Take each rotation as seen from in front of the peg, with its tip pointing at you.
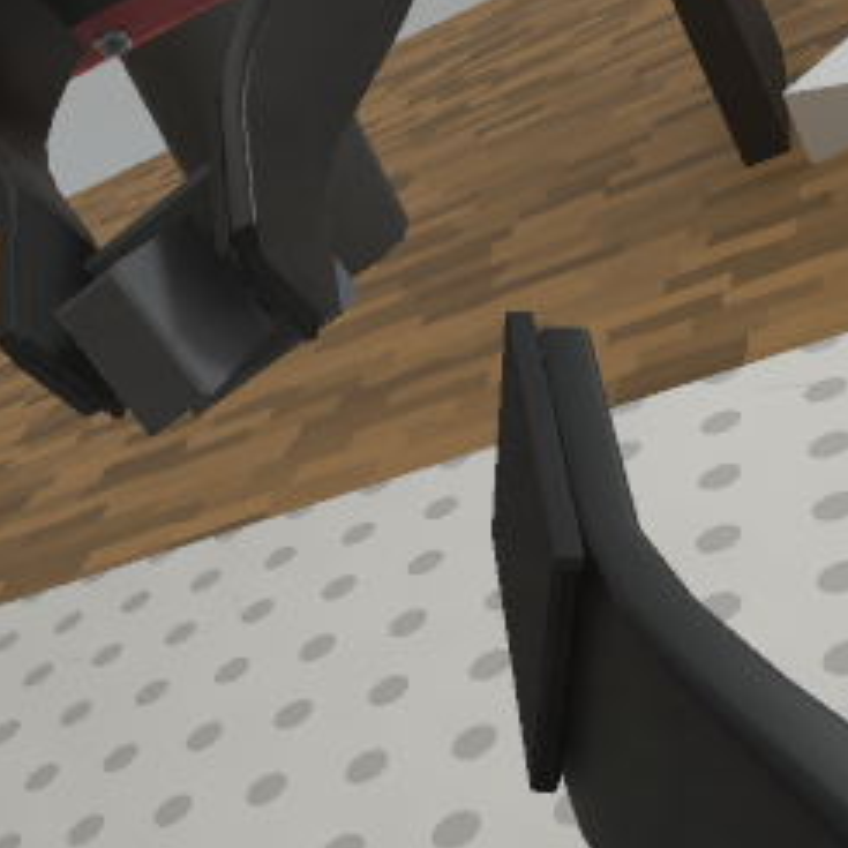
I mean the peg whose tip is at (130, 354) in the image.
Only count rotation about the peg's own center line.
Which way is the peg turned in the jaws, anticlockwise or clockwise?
anticlockwise

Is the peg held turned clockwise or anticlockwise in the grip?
anticlockwise
